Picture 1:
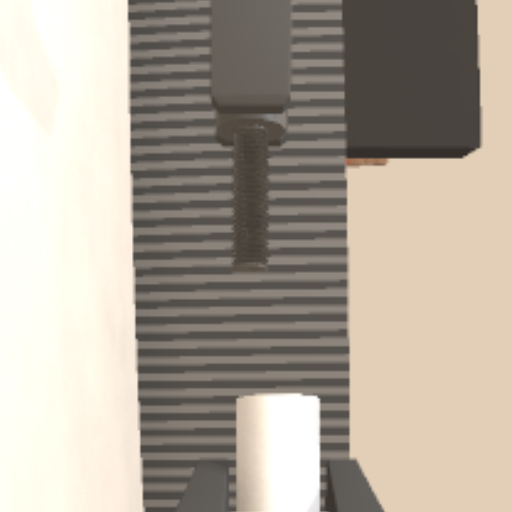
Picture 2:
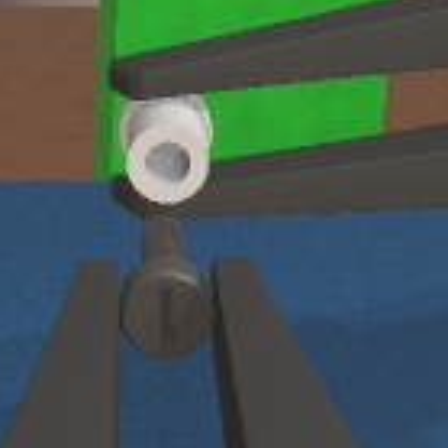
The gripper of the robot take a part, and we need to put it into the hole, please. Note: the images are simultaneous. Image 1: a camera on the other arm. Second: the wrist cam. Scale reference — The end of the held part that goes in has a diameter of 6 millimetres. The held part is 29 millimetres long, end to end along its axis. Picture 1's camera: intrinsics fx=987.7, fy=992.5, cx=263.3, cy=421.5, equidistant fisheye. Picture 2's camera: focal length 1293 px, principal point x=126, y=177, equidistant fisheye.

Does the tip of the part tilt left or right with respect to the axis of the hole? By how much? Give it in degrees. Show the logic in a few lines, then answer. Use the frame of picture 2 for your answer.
Tip at x=162, y=235
20 mm back along its center line: x=165, y=289
If it were straight, that would be at x=165, y=289
The difference has a component of 0.0 px right
At about 7.98 px/mm, that's 0.0 / 7.98 = 0.0 mm
Its back end leans asin(0.0 / 20) = 0° that way
Answer: 0°
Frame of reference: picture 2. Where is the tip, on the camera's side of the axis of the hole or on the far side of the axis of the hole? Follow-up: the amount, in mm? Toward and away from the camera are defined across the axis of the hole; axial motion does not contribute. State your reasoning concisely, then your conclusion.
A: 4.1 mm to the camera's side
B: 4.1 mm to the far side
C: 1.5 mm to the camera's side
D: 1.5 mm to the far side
Picture 2: tip at x=162, y=235, hole at x=167, y=163
Picture 1: tip at x=250, y=269, hole at x=278, y=398
Let g be the gap along the axis, d the offset away from picture 2's camera, and s the offset to the right in picture 2
s ≈ -1.5 mm
In picture 2 it looks 9.9 mm out along the axis: 0.29 g + 0.96 d + 0.01 s = 9.9
In picture 1 it looks 20.2 mm out along the axis: 0.99 g + 0.01 d + 0.1 s = 20.2
Solving: g = 20.5 mm, d = 4.1 mm
Answer: B
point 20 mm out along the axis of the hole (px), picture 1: x=277, y=271
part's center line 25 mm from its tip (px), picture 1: x=250, y=122
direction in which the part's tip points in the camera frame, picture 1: [0.00, 1.00, -0.08]
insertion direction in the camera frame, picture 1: [0.00, 1.00, -0.08]
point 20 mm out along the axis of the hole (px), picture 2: x=171, y=205
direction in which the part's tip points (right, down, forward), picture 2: [0.01, -0.29, 0.96]
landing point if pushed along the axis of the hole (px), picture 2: x=159, y=190
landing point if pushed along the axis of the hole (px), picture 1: x=250, y=399
